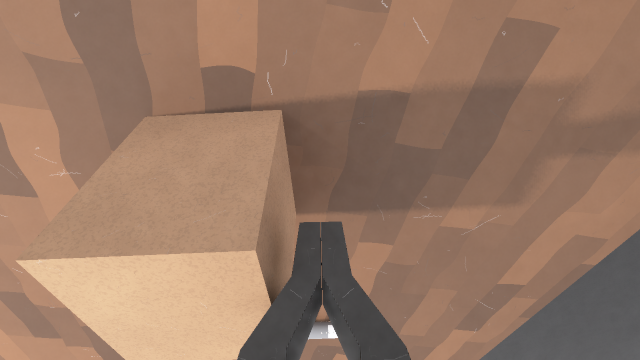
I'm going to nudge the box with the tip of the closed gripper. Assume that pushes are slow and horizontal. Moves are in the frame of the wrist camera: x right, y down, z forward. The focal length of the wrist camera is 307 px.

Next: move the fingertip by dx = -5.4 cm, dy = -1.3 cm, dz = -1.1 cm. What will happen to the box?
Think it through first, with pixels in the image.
The push goes from (320, 237) to (191, 211).
In the image, it goes mostly left.
The center of mass is at (210, 228). Projected to the push's height, it's at (201, 252).
The push's line passes above the center of mass.
Pushing left, above the center of mass, turns it counterclockwise.
Answer: It slides, and turns counterclockwise by about 30° (seen from above).
